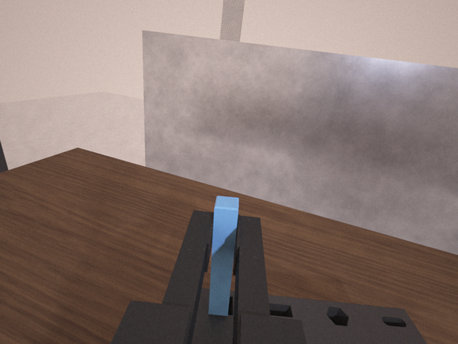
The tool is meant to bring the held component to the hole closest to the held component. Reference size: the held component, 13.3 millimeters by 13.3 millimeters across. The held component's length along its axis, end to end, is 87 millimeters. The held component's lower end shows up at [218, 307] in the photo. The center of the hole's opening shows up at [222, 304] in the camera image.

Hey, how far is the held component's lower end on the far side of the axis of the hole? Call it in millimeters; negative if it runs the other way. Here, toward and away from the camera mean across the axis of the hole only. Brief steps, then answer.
Tip at [218, 307], hole at [222, 304]
Gap along the axis ≈ 0.5 mm
Pushed straight in, it lands at [218, 307]
Its miss has a component of 4.0 px towards the camera
Scale that way ≈ 1.26 px/mm
Offset = 4.0 / 1.26 = 3.2 mm
So: -3.2
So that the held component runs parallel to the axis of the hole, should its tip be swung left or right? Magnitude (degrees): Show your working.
Tip at [218, 307]
50 mm back along its center line: [223, 252]
If it were straight, that would be at [226, 253]
The difference has a component of 3.9 px left
At about 1.58 px/mm, that's 3.9 / 1.58 = 2.5 mm
Its rear end leans asin(2.5 / 50) = 3° that way, so its tip points right
So: 3° left
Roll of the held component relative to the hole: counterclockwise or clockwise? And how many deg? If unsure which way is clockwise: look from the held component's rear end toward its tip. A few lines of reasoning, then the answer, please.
Across its tip, its midline runs from [210, 306] to [226, 308]
Matched to the hole, that would run from [210, 306] to [226, 307]
So it's rolled about 2° clockwise
So: 2° clockwise
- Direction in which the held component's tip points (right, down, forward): [-0.07, 0.91, 0.41]
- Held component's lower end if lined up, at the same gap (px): [222, 303]
